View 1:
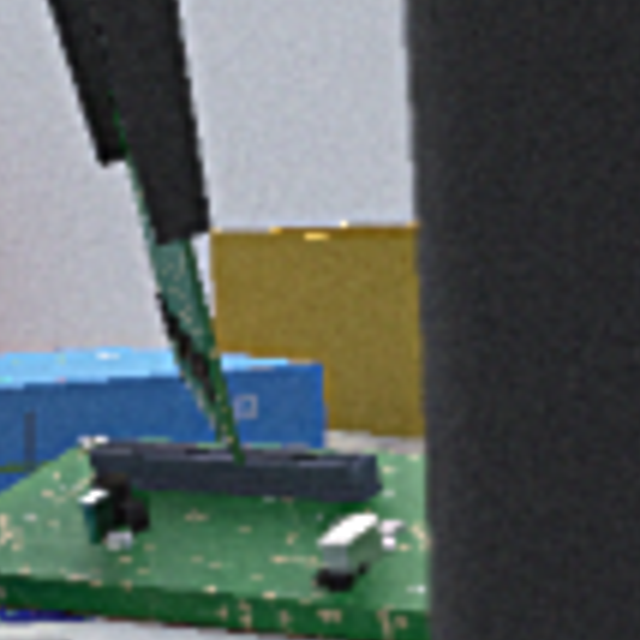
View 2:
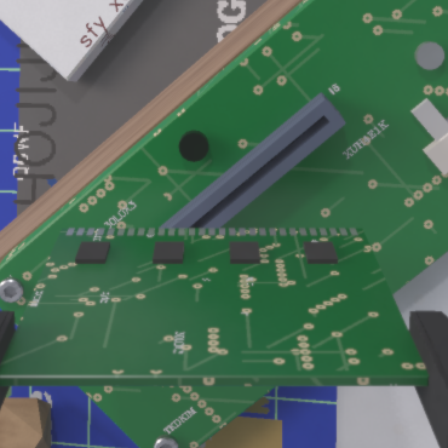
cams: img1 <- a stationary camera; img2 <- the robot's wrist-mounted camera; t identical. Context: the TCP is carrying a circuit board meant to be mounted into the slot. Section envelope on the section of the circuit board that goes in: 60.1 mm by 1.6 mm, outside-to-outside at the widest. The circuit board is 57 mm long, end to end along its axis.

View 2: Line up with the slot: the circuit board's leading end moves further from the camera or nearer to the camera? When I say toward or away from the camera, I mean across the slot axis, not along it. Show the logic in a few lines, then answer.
View 2: leading end at (212, 231), slot at (215, 211)
View 1: leading end at (209, 416), slot at (227, 453)
Let g be the gap along the axis, d the offset away from view 2's camera, and s the offset to the right in view 2
s ≈ -0.7 mm
In view 2 it looks 4.0 mm out along the axis: 0.34 g + 0.94 d = 4.0
In view 1 it looks 7.4 mm out along the axis: 0.94 g - 0.04 d - 0.33 s = 7.4
Solving: g = 7.7 mm, d = 1.5 mm
Answer: Nearer
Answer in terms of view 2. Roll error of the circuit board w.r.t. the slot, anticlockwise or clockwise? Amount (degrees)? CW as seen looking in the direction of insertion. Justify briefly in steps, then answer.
Across its leading end, its midline runs from (67, 231) to (357, 231)
Matched to the slot, that would run from (105, 319) to (323, 139)
So it's rolled about 41° clockwise
Answer: 41° clockwise
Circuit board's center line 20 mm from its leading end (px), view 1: (185, 316)
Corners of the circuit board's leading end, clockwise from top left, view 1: (178, 375), (186, 373), (243, 461), (235, 463)
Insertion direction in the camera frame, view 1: [0.21, 0.90, 0.37]
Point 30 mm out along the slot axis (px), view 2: (215, 269)
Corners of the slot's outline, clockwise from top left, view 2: (107, 294), (321, 117), (327, 124), (113, 301)
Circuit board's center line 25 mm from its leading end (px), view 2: (212, 283)
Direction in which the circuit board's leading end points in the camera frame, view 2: [0.00, -0.21, 0.98]
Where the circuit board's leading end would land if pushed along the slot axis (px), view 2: (212, 218)
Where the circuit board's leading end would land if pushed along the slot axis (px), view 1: (218, 454)
